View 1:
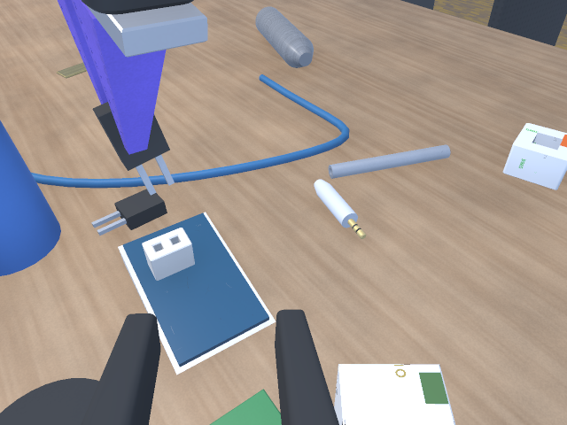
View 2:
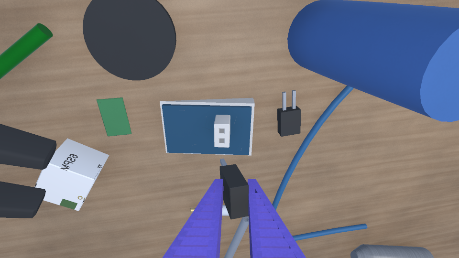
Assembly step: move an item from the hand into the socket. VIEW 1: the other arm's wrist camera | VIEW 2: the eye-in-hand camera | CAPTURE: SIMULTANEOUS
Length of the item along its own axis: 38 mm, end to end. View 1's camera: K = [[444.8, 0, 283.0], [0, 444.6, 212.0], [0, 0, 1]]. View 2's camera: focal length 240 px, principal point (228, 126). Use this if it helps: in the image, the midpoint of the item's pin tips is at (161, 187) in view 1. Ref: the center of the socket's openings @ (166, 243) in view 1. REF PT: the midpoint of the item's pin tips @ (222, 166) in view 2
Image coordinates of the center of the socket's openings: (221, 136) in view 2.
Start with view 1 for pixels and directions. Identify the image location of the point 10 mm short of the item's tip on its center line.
(151, 167)

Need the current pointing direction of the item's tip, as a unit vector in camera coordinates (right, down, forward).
[0.21, 0.74, 0.64]

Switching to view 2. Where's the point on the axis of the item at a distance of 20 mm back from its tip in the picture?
(230, 183)

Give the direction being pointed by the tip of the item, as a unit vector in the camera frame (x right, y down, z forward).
[-0.24, -0.29, 0.93]

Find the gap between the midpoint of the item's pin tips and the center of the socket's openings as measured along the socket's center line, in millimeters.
32.0

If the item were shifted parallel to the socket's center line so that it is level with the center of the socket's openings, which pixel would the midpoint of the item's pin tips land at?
(224, 140)

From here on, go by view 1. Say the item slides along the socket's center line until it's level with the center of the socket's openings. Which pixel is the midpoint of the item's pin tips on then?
(172, 236)

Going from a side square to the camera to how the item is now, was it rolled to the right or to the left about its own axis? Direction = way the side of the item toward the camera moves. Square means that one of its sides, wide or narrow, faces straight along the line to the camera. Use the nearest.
right

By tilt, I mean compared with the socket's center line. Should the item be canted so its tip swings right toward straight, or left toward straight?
Left

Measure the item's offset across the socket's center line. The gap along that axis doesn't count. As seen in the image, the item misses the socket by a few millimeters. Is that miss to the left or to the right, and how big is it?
To the right, 2.8 mm

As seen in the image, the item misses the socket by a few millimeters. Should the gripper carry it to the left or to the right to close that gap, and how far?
To the left, 2.8 mm

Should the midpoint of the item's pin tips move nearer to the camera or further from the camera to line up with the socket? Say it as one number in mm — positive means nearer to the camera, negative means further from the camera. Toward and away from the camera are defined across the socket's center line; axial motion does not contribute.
+3.0

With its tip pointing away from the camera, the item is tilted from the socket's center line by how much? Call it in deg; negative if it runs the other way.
-14

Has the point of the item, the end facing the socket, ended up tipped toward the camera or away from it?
Toward the camera

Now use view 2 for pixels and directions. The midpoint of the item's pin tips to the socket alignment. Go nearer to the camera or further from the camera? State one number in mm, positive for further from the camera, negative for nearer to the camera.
-3.2
